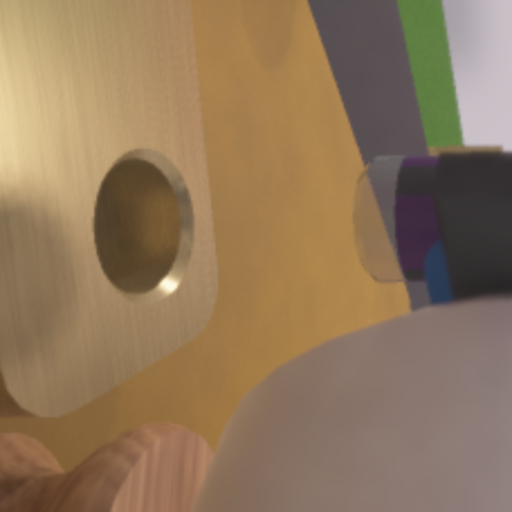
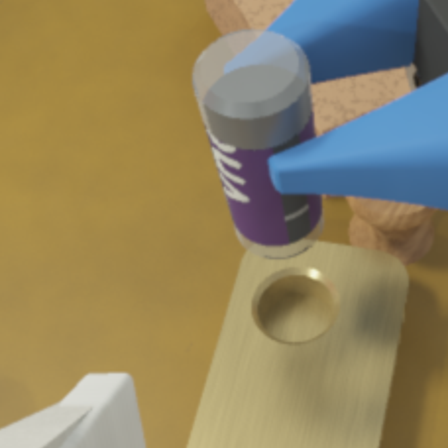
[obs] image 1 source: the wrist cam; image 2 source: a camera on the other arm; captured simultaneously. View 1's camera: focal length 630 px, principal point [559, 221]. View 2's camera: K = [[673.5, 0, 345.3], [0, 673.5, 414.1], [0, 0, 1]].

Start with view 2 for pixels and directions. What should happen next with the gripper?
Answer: It's lined up and straight, so slide it straight in.
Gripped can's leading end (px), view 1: [369, 220]
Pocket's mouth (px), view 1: [150, 226]
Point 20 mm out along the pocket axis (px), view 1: [257, 224]
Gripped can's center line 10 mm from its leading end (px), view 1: [423, 219]
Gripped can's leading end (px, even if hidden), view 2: [280, 226]
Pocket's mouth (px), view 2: [295, 304]
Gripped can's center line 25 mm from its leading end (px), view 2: [267, 159]
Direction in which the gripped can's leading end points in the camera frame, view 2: [0.03, 0.36, 0.93]
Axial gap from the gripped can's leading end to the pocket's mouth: 40.7 mm
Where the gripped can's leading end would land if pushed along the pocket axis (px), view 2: [294, 305]
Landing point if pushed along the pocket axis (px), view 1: [150, 223]

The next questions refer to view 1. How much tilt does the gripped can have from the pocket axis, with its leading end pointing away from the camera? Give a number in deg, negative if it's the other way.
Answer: 0
